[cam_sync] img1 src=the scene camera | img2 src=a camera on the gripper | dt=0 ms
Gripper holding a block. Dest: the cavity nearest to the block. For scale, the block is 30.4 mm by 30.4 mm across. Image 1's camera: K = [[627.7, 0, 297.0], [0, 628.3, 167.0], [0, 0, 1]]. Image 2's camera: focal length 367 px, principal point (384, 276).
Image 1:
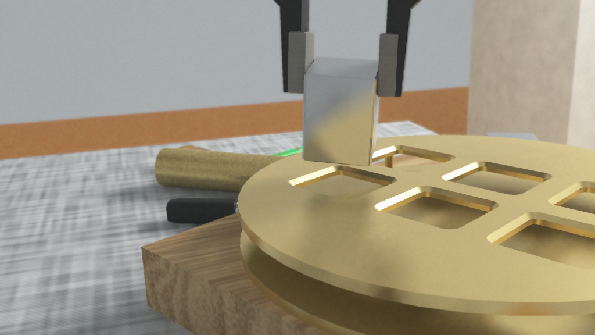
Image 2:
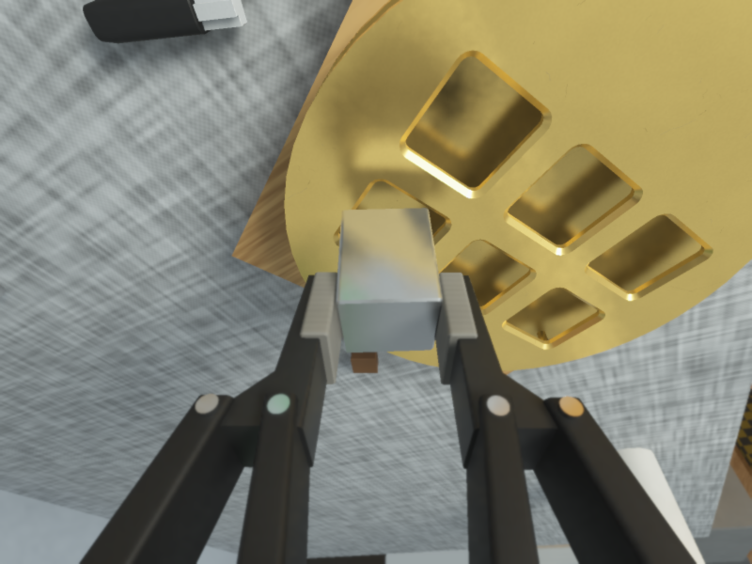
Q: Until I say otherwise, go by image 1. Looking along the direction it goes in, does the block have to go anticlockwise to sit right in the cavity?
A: No
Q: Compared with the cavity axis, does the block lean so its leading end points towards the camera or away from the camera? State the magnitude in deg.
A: 7° away
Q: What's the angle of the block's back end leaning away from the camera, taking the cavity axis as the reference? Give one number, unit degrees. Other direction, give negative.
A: -7
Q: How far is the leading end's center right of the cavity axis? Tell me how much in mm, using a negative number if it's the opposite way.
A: -1
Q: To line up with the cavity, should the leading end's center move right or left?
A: right
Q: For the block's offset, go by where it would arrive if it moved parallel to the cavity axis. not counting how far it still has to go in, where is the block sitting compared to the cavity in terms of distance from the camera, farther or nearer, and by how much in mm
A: farther, 6 mm
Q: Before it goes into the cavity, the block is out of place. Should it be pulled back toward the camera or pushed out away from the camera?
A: Pulled back
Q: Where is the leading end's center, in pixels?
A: (340, 151)
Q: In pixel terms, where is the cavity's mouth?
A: (342, 181)
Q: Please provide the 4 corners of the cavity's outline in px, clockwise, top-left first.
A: (289, 182), (339, 165), (396, 179), (347, 199)
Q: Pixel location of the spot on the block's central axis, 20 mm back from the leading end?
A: (342, 109)
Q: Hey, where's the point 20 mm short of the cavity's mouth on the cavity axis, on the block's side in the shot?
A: (342, 138)
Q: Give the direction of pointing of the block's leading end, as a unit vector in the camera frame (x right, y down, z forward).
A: [-0.02, 0.91, 0.41]
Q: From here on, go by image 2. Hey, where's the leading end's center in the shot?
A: (385, 238)
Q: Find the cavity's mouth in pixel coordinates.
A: (390, 232)
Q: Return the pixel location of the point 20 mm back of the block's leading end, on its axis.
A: (387, 280)
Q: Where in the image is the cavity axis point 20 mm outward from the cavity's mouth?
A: (389, 265)
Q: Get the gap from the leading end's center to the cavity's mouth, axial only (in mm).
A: 12
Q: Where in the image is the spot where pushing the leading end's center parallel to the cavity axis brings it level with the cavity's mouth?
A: (386, 219)
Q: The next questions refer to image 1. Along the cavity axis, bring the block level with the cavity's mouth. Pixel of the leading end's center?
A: (340, 176)
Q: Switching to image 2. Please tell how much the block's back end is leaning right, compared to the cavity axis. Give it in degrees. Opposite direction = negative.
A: 4
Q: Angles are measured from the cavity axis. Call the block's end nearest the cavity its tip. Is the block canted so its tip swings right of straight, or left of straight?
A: Left
